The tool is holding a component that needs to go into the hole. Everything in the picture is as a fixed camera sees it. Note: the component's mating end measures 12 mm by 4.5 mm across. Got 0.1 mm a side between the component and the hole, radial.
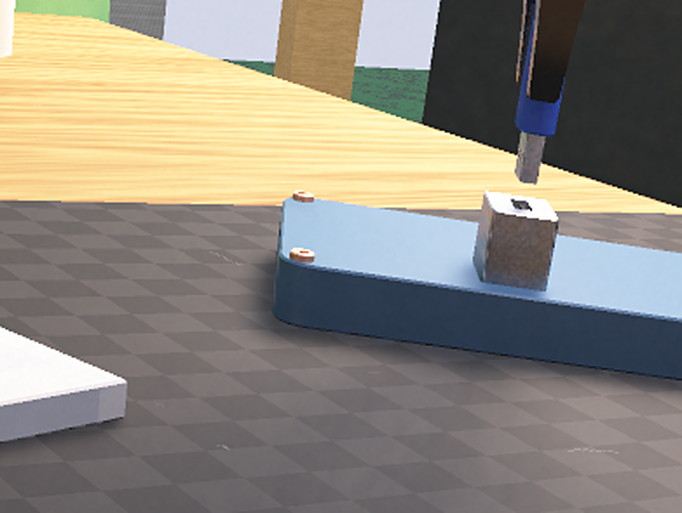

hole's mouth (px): (521, 204)
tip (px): (525, 179)
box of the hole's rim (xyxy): [509, 198, 533, 211]
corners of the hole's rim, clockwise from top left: (509, 198), (527, 201), (533, 211), (514, 208)
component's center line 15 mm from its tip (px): (536, 117)
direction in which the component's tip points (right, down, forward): [-0.16, 0.90, 0.41]
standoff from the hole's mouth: 0.006 m
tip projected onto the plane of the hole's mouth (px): (520, 204)
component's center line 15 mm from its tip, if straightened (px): (536, 117)
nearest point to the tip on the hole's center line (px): (525, 179)
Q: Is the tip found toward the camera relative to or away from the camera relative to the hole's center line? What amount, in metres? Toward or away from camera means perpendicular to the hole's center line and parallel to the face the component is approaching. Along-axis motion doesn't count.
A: Can't tell exactly from this view: somewhere between 0.008 m toward and 0.003 m away. A closer look or another angle would help.
